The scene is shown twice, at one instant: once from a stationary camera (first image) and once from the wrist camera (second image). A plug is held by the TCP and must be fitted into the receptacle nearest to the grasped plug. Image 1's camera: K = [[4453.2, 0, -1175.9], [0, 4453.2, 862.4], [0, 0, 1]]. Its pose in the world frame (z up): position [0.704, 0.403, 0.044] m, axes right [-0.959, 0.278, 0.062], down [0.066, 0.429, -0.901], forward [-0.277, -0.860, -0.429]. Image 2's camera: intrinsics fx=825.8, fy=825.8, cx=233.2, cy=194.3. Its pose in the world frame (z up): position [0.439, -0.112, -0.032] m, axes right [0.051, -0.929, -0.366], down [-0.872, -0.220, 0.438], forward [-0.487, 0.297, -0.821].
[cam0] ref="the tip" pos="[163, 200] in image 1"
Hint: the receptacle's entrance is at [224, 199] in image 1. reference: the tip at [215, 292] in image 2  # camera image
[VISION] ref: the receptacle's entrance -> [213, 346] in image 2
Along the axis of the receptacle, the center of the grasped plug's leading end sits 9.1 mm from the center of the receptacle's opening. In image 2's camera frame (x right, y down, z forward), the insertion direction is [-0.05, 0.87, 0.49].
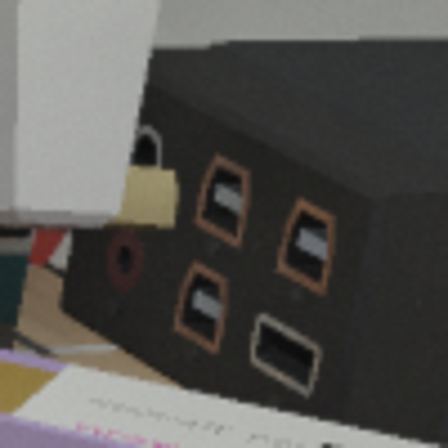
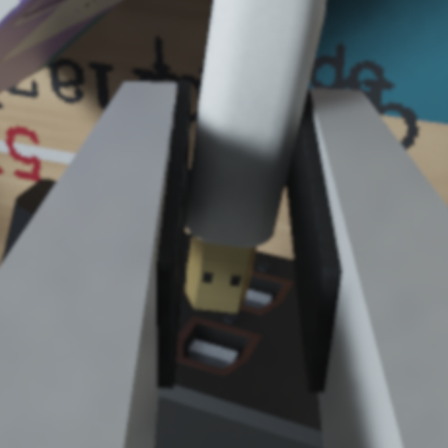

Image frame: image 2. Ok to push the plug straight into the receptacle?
No. Swing the plug's back end 6 deg to the left and 7 deg away from the viewer, pivoting on its tip. Twist it 22 deg clockwise, as seen from its back end. Then guide it straight in.
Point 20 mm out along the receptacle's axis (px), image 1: [88, 203]
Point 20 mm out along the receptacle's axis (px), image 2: [219, 222]
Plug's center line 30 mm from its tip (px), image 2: [252, 95]
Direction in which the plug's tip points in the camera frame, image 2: [-0.15, 0.80, 0.58]
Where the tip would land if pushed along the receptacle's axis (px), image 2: [213, 346]
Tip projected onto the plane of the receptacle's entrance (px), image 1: [224, 199]
